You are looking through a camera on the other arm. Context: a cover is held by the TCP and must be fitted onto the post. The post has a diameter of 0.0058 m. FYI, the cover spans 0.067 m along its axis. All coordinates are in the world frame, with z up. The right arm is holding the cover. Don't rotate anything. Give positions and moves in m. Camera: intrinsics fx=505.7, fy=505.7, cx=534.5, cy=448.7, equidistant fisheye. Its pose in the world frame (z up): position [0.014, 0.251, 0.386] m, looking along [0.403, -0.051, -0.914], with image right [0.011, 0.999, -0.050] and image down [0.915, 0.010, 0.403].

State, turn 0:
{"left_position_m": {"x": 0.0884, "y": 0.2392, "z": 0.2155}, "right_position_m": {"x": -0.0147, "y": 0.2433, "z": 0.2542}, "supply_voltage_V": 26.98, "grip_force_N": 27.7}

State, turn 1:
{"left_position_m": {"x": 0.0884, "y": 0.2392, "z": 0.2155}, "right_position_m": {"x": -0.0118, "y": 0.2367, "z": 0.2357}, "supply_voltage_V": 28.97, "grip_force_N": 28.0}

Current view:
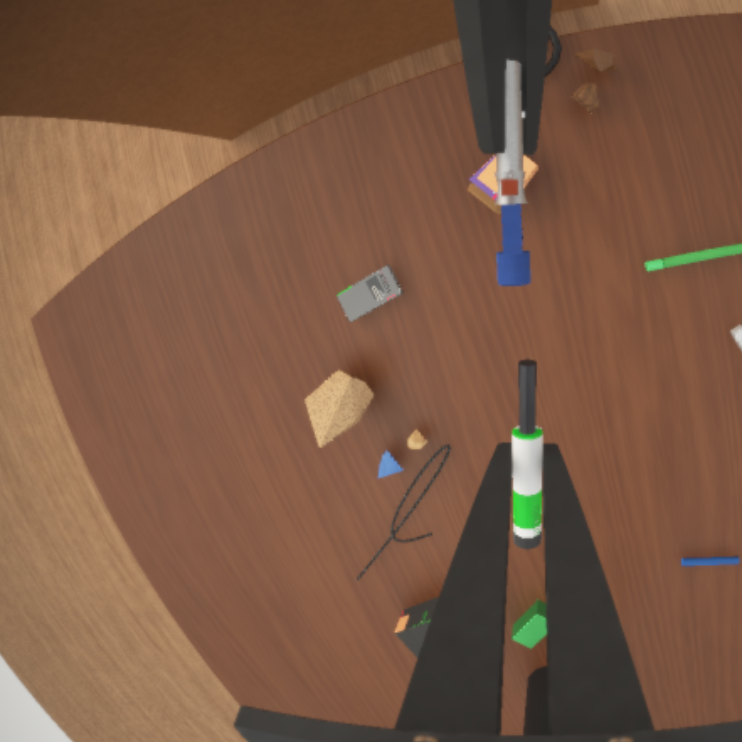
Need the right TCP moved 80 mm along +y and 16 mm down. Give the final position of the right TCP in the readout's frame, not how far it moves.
{"x": -0.0118, "y": 0.3167, "z": 0.2197}
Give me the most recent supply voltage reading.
28.97 V
